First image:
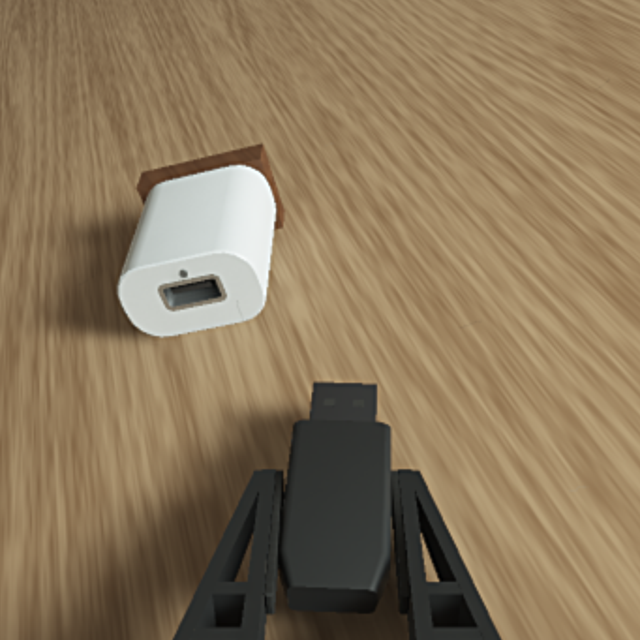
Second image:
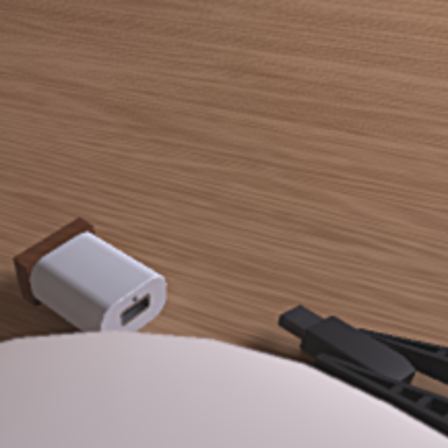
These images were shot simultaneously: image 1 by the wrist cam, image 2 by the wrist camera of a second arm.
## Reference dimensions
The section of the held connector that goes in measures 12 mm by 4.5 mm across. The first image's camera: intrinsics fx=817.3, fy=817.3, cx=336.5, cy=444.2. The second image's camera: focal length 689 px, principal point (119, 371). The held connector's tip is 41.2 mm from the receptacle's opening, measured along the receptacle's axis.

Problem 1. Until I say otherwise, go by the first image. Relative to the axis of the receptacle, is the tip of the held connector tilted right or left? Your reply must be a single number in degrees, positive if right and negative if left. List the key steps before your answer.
Tip at (345, 390)
30 mm back along its center line: (337, 515)
If it were straight, that would be at (345, 514)
The difference has a component of 7.9 px left
At about 6.11 px/mm, that's 7.9 / 6.11 = 1.3 mm
Its rear end leans asin(1.3 / 30) = 2° that way, so its tip points right
Answer: 2
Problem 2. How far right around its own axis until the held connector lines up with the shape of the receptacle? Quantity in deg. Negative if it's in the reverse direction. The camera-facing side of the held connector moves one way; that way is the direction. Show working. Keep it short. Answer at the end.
Across its tip, its midline runs from (313, 389) to (377, 391)
Matched to the receptacle, that would run from (314, 395) to (376, 386)
So it's rolled about 14° right
Answer: -14
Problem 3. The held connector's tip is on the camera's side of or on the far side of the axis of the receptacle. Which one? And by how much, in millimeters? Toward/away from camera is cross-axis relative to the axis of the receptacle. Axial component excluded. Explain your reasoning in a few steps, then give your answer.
The first image: tip at (345, 390), receptacle at (192, 292)
The second image: tip at (288, 314), receptacle at (135, 309)
Let g be the gap along the axis, d the offset away from the first image's camera, and s the offset to the right in the first image
s ≈ 33.5 mm
In the first image it looks 10.7 mm out along the axis: 0.59 g + 0.8 d - 0.12 s = 10.7
In the second image it looks -28.2 mm across the axis (down is positive): 0.85 d - 0.53 s = -28.2
Solving: g = 41.6 mm, d = -12.3 mm
Answer: 12.3 mm to the camera's side
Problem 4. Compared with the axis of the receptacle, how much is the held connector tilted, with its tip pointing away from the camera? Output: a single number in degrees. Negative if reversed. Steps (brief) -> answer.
If it were straight, the held connector would be seen about 42° from end-on
It's seen about 42° from end-on
Its rear end leans 42 - 42 = 0°
Answer: 0
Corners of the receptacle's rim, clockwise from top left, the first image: (161, 289), (214, 277), (222, 296), (170, 307)
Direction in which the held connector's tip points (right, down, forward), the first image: [0.05, -0.72, 0.69]
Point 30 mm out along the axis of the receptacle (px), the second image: (197, 350)
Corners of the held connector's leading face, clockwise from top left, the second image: (279, 314), (300, 304), (297, 314), (276, 324)
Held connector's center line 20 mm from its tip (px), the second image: (335, 342)
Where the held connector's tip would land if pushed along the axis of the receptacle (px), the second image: (201, 265)
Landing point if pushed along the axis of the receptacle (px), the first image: (345, 267)
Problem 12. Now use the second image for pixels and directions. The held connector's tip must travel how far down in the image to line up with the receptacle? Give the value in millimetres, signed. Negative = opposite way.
26.8
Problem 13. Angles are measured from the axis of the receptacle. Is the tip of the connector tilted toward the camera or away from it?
away
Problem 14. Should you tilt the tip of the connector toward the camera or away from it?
toward
